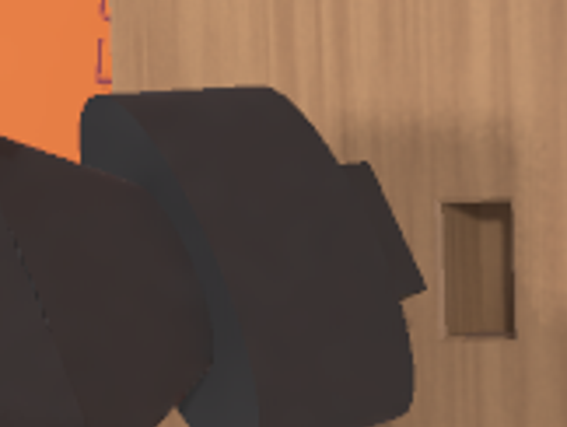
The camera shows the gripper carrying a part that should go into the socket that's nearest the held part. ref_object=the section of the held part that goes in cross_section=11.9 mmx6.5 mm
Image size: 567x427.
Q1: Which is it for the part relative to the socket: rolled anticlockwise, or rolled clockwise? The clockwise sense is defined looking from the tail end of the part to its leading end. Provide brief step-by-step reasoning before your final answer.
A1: Across its leading end, its midline runs from (341, 180) to (396, 300)
Matched to the socket, that would run from (364, 174) to (372, 305)
So it's rolled about 23° anticlockwise
=> anticlockwise
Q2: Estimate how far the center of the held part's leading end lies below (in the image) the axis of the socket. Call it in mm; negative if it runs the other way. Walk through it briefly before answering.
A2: Leading end at (368, 240), socket at (475, 270)
Gap along the axis ≈ 15.5 mm
Pushed straight in, it lands at (472, 232)
Its miss has a component of 37.7 px toward the top of the picture
Scale that way ≈ 11.0 px/mm
Offset = 37.7 / 11.0 = 3.4 mm
=> -3.4
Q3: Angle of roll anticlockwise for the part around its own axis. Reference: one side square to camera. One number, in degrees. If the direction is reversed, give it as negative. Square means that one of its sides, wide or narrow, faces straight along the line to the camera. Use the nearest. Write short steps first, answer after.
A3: Across its leading end, its midline runs from (341, 180) to (396, 300)
Square to the camera, that would run from (356, 175) to (381, 305)
So it's rolled about 15° anticlockwise
=> 15
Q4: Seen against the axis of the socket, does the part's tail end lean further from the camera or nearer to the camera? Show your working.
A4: If it were straight, the part would be seen about 36° from end-on
It's seen about 31° from end-on
Its tail end leans 36 - 31 = 5° nearer to the camera, so its leading end points further from the camera
=> nearer
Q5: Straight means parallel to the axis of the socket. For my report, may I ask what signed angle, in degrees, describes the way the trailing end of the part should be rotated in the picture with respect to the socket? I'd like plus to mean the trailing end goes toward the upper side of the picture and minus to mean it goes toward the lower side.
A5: +3°
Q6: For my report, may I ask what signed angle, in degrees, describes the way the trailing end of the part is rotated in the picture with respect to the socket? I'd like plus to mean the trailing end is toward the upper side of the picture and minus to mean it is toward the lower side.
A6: -3°
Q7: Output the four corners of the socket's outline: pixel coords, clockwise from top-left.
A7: (438, 203), (508, 201), (512, 339), (442, 336)
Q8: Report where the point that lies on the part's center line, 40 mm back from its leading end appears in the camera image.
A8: (57, 296)
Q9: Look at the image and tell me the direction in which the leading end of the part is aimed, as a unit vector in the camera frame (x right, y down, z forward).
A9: [0.74, -0.10, 0.66]
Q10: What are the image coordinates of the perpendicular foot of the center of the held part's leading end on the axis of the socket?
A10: (371, 280)
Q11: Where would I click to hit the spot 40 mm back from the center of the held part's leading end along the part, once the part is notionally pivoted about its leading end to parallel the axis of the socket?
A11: (20, 265)
